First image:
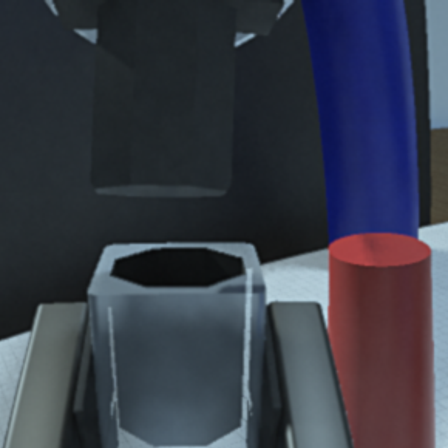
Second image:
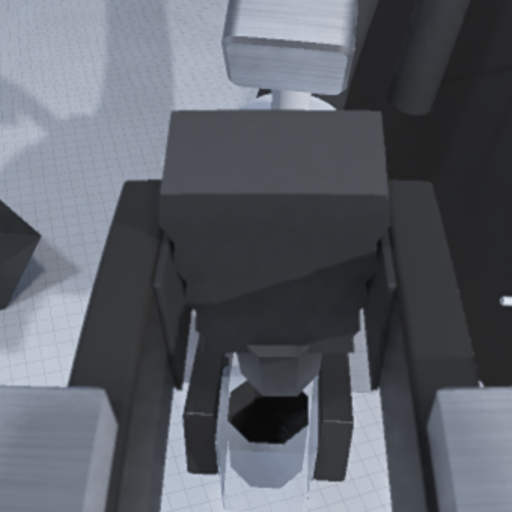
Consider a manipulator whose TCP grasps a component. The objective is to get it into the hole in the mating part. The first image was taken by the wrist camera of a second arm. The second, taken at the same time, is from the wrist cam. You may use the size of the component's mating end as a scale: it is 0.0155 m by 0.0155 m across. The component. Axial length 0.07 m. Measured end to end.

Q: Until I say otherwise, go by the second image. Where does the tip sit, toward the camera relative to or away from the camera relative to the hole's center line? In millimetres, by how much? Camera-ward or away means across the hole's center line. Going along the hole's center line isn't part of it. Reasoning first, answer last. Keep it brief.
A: The second image: tip at [280, 360], hole at [268, 408]
The first image: tip at [160, 191], hole at [178, 265]
Let g be the gap along the axis, d the offset away from the second image's camera, and s the offset to the right in the second image
s ≈ 1.9 mm
In the second image it looks 9.8 mm out along the axis: 0.52 g + 0.86 d - 0.01 s = 9.8
In the first image it looks 8.7 mm out along the axis: 0.95 g - 0.31 d = 8.7
Solving: g = 10.8 mm, d = 4.9 mm
Answer: Away, 4.9 mm

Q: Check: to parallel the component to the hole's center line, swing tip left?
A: Yes

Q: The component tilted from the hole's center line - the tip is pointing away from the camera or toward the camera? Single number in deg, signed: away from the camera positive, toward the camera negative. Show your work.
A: If it were straight, the component would be seen about 35° from end-on
It's seen about 19° from end-on
Its tail end leans 35 - 19 = 16° toward the camera, so its tip points away from the camera
Answer: 16

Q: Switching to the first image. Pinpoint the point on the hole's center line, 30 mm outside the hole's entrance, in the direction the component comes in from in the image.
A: [177, 27]

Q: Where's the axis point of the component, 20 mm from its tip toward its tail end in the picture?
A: [166, 28]

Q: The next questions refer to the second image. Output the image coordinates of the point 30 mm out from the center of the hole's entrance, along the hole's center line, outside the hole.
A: [271, 318]

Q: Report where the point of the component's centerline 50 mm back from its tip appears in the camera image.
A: [276, 238]

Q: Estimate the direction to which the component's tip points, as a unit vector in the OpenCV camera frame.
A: [-0.06, 0.38, 0.92]

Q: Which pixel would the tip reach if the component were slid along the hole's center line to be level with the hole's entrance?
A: [278, 389]

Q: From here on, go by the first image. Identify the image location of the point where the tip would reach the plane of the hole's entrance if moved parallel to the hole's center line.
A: [162, 278]
